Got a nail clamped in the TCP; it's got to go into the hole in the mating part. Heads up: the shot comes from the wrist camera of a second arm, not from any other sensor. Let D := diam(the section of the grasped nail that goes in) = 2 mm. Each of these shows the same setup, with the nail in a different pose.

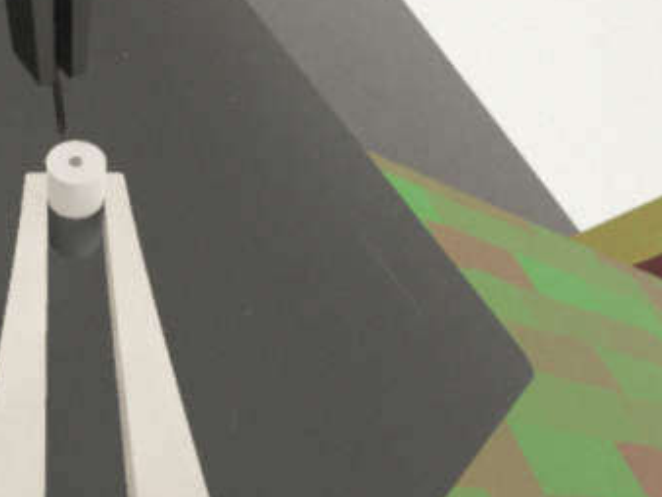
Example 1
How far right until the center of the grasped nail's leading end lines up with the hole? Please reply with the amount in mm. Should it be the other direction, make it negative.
+3.4

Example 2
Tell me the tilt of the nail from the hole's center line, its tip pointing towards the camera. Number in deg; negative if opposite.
-3
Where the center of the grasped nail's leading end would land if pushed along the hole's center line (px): x=63, y=170

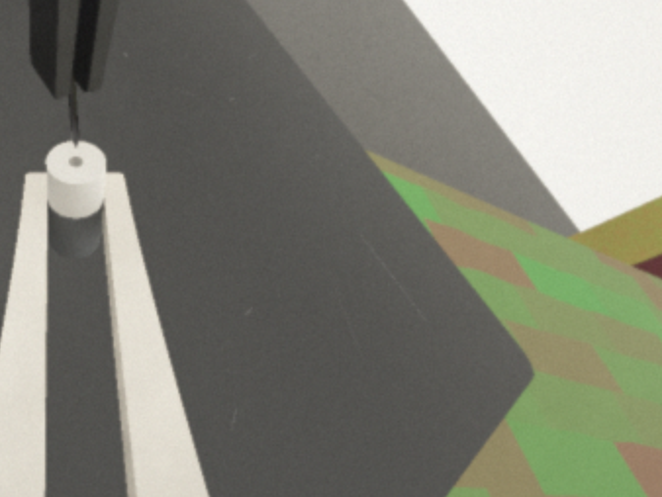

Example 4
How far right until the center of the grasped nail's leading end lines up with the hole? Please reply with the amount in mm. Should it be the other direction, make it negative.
+0.1

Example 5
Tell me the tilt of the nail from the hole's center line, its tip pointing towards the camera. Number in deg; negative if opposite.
-2
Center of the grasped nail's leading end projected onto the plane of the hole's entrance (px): x=75, y=158

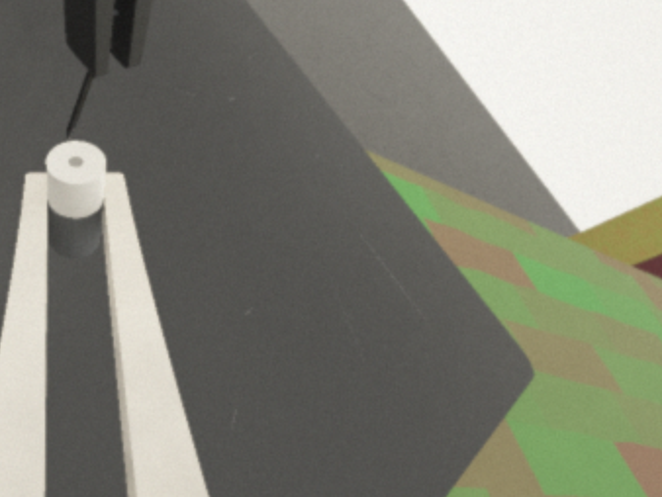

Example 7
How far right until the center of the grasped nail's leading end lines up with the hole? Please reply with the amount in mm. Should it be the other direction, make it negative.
+2.5

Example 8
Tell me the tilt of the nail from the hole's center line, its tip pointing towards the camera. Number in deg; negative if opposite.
+10
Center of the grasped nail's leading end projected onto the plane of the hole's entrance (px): x=66, y=159

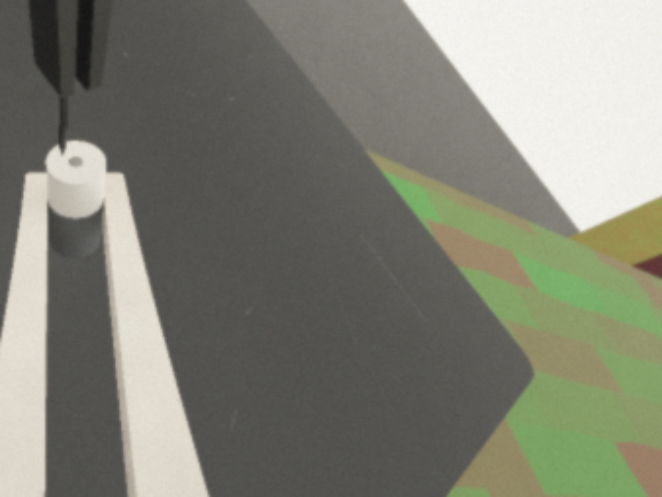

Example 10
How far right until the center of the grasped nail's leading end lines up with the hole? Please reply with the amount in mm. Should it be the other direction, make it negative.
+3.6

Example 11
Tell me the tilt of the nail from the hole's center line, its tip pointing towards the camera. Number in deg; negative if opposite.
+7
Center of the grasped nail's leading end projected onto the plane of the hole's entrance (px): x=62, y=161

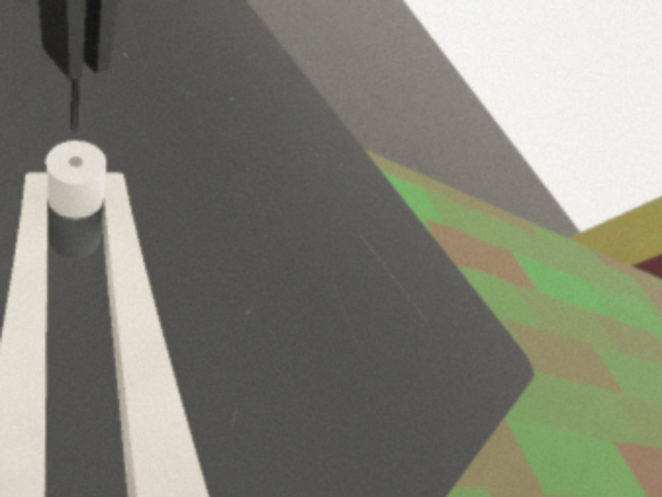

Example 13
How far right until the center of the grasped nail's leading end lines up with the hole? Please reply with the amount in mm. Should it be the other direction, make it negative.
+0.7

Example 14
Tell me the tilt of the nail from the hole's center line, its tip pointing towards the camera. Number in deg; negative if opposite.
+2
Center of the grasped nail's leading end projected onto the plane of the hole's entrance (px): x=74, y=147

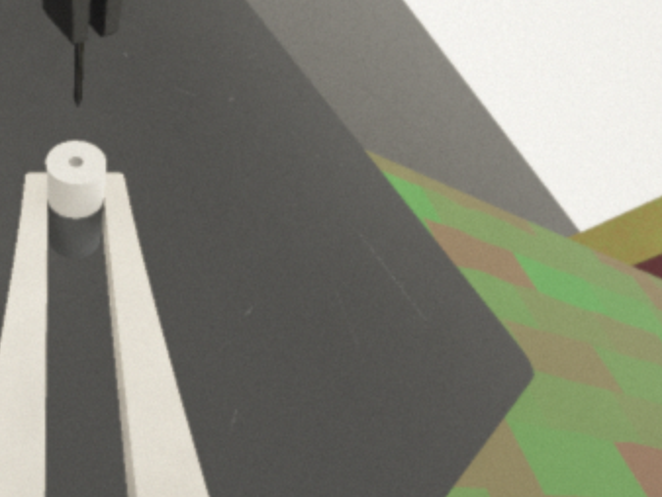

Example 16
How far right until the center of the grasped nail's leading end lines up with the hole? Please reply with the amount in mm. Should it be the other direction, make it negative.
0.0

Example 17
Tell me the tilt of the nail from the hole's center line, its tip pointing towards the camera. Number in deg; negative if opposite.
0
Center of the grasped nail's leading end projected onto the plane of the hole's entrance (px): x=76, y=161

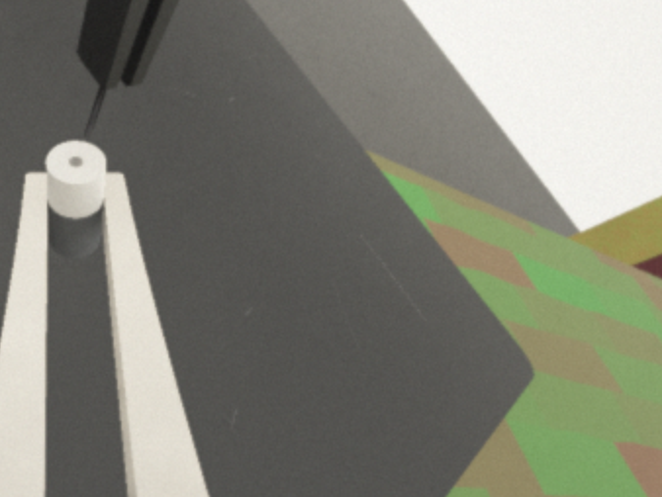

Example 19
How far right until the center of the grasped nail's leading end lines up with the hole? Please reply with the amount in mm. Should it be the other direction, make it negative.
-2.5

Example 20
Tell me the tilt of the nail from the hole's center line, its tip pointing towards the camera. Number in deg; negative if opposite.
+1
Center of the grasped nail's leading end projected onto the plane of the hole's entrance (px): x=86, y=139
